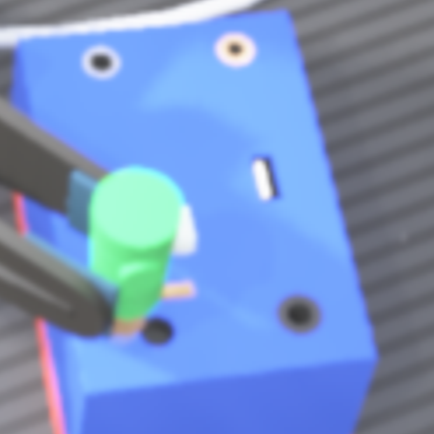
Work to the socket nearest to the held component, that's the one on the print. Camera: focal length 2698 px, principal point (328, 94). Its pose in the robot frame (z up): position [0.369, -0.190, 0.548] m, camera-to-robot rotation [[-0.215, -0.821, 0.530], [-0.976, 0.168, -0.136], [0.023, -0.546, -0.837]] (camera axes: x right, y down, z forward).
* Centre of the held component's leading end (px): (119, 330)
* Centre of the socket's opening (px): (157, 331)
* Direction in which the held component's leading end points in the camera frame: [-0.14, 0.56, 0.82]
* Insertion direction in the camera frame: [-0.15, 0.56, 0.81]
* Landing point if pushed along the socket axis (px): (116, 349)
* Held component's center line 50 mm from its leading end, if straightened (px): (139, 211)

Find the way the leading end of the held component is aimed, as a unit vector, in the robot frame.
[0.00, 0.12, -0.99]

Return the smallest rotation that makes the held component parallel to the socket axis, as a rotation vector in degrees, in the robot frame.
[0, 0, 0]

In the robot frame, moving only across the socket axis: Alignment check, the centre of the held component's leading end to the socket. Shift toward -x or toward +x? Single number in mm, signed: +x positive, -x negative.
3

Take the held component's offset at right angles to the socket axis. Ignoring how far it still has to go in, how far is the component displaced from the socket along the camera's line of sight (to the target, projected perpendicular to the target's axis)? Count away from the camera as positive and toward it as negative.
-6 mm

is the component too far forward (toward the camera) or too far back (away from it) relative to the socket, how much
too far forward, 6 mm

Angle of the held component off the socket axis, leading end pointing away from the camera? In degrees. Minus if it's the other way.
0
